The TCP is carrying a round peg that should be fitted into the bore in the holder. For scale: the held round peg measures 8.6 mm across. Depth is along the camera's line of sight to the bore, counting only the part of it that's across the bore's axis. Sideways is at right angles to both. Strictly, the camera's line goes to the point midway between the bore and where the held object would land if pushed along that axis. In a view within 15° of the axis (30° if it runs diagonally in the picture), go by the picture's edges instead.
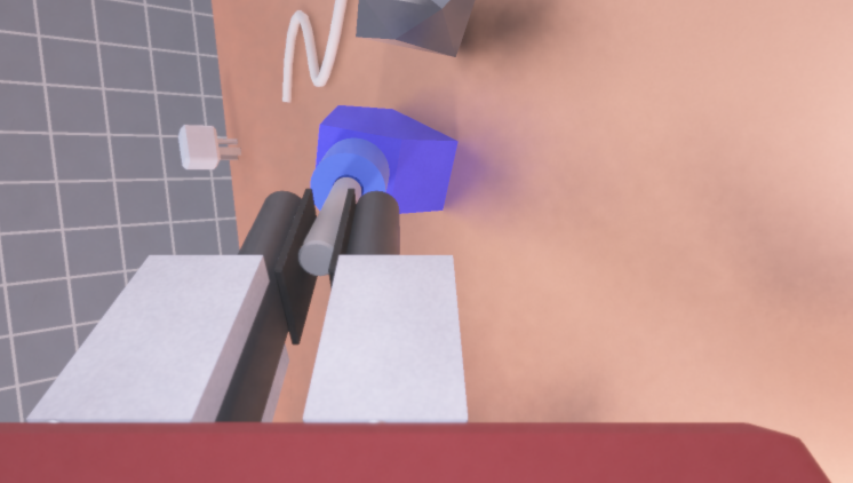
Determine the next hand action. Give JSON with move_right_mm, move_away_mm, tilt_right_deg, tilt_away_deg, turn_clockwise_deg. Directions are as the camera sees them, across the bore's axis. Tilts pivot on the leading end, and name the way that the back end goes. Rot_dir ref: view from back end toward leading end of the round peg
{"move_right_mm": 0.1, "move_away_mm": 0.2, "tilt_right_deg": 0, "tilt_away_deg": 0, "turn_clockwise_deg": 0}
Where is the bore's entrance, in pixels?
[347, 190]
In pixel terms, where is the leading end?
[347, 190]
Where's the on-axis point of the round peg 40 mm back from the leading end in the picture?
[322, 250]
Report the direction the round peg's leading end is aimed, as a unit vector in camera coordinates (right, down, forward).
[0.00, -0.43, 0.90]
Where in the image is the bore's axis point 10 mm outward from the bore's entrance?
[343, 201]
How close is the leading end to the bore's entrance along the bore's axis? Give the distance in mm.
1.1 mm
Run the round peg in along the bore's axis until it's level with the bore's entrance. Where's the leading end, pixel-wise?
[347, 189]
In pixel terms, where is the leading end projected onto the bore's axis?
[347, 191]
